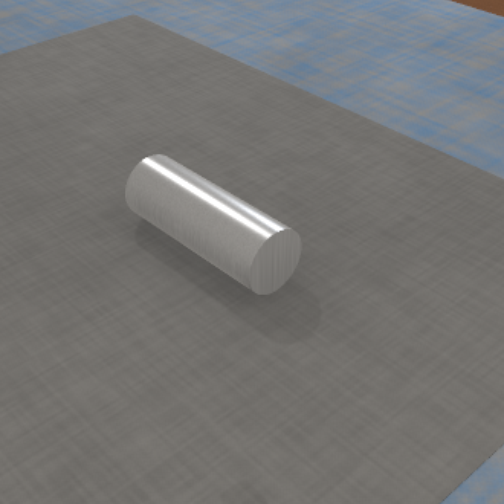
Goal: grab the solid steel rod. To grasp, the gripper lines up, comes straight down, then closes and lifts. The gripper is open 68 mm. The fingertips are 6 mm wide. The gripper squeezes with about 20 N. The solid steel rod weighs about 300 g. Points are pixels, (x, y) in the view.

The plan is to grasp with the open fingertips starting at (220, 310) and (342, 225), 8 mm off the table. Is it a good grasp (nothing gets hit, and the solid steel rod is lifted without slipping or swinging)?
Yes.
